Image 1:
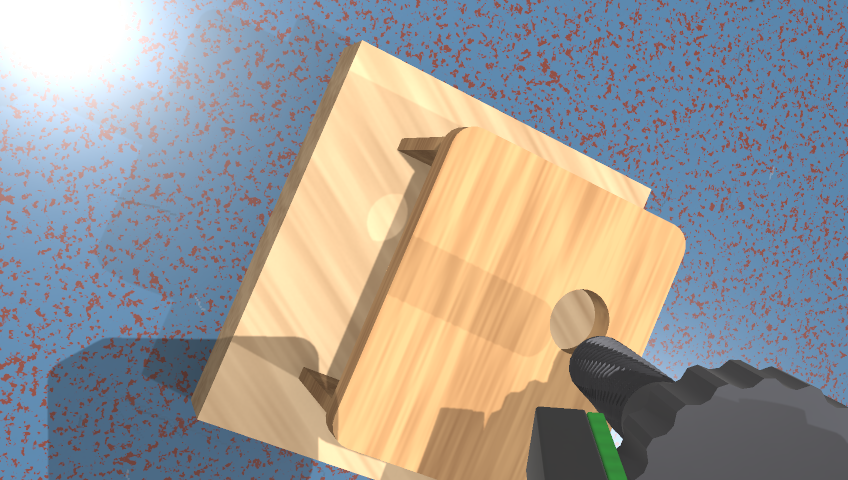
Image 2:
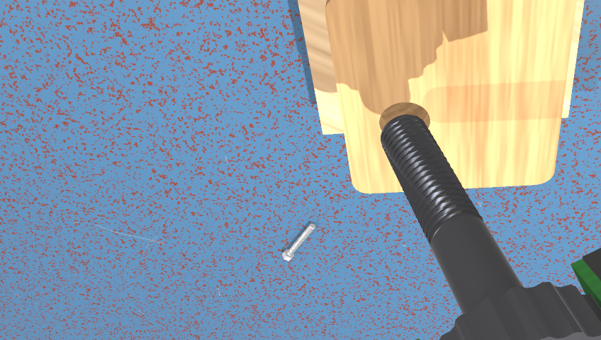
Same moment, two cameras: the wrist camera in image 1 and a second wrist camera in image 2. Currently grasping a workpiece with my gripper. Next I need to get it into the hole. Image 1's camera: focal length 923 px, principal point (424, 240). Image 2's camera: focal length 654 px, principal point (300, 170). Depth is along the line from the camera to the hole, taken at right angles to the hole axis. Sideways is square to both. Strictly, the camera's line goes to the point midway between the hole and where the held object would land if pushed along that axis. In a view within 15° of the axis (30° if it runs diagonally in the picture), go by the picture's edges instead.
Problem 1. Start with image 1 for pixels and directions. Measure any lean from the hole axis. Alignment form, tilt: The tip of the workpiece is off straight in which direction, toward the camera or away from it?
The tip is off straight by 16° away from the camera.
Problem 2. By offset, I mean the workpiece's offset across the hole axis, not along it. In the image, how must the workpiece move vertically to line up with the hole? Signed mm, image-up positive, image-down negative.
+6.4 mm
